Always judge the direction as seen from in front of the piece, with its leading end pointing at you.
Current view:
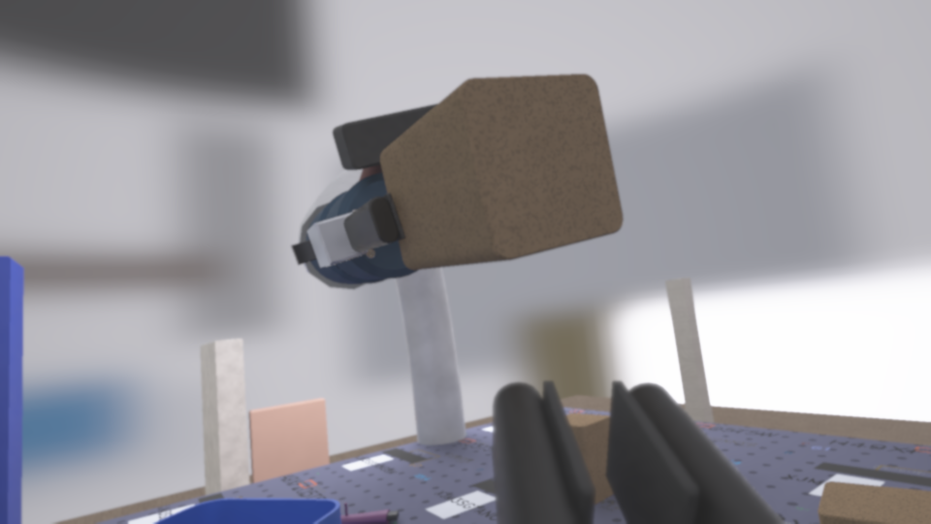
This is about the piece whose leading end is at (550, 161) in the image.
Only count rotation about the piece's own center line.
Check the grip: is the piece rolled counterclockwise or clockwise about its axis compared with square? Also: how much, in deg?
6.2° clockwise

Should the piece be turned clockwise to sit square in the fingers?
No
